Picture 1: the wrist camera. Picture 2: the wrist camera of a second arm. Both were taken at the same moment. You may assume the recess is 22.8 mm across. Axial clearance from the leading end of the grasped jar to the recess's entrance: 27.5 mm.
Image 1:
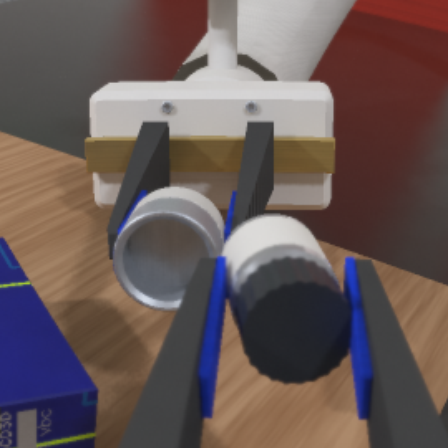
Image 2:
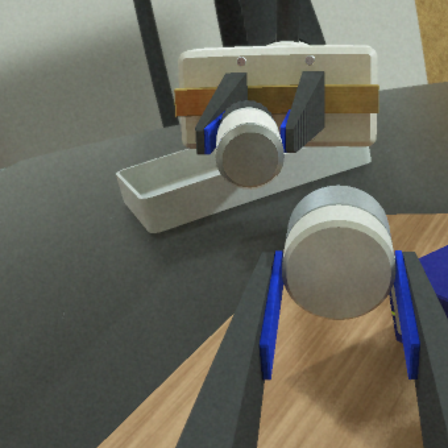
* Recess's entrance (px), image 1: [165, 263]
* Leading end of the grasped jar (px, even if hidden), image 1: [268, 257]
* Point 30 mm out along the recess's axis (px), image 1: [147, 311]
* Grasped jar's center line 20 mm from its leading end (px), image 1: [283, 293]
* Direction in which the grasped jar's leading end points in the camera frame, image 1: [-0.19, -0.39, 0.90]
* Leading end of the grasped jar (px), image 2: [250, 159]
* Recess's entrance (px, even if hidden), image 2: [338, 232]
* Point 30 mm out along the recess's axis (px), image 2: [338, 191]
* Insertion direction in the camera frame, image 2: [0.01, 0.49, -0.87]
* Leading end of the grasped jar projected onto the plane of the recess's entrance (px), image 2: [237, 192]
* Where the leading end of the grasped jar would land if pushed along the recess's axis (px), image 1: [271, 219]
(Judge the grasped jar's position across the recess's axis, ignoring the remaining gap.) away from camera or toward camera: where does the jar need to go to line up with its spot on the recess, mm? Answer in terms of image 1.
away from camera, 18.1 mm
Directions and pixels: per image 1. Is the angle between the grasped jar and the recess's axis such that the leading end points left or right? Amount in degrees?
9° left
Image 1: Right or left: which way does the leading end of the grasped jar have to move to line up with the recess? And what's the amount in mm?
23.5 mm left
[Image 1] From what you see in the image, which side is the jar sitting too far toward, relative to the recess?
The right
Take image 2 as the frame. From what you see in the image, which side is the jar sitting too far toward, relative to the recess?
The left
